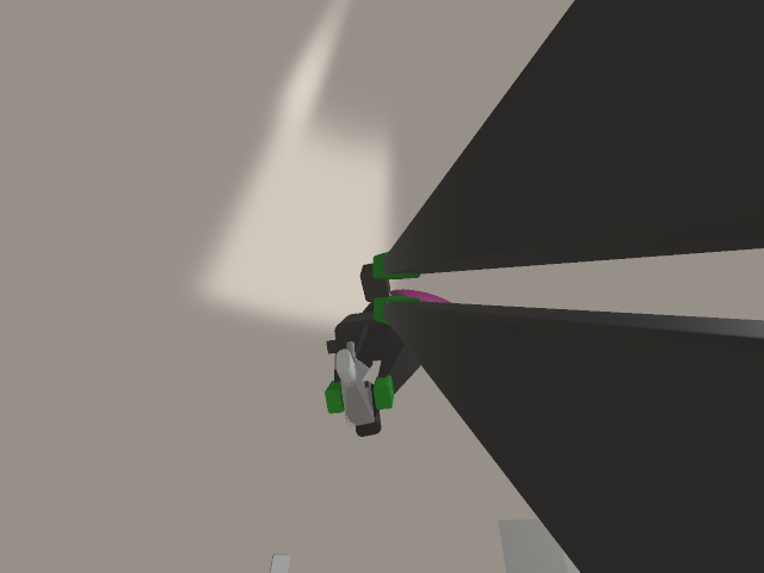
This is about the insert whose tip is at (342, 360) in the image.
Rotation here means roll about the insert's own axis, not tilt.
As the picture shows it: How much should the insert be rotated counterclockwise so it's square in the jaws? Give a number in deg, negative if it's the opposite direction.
-7.2
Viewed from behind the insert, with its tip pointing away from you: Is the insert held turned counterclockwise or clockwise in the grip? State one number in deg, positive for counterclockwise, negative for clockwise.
-7.2
